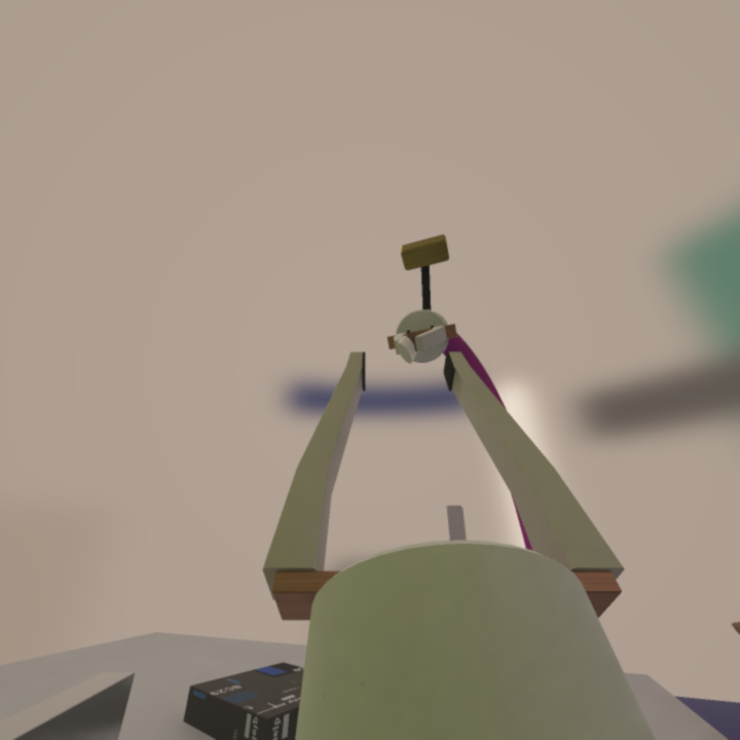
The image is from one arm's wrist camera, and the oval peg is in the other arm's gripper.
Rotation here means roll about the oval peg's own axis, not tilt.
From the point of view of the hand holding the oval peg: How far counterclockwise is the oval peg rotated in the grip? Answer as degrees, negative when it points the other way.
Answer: -22
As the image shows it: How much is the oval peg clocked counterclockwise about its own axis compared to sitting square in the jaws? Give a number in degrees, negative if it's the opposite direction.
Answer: +22
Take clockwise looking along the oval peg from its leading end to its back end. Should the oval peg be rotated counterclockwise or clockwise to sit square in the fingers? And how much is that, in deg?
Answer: Clockwise, 22 degrees
